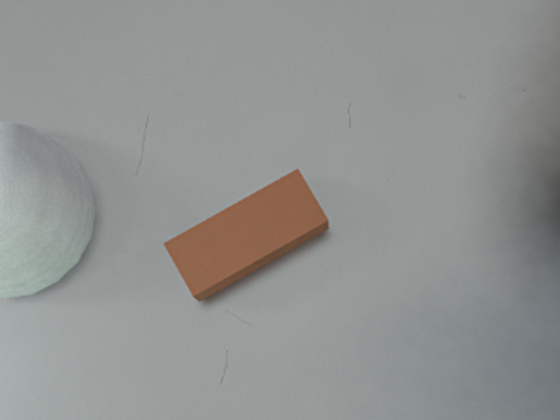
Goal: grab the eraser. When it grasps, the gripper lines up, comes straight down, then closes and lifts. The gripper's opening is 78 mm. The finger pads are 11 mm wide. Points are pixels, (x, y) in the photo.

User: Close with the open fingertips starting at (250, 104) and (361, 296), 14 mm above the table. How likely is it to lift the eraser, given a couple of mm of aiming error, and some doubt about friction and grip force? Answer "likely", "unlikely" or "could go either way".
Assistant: unlikely
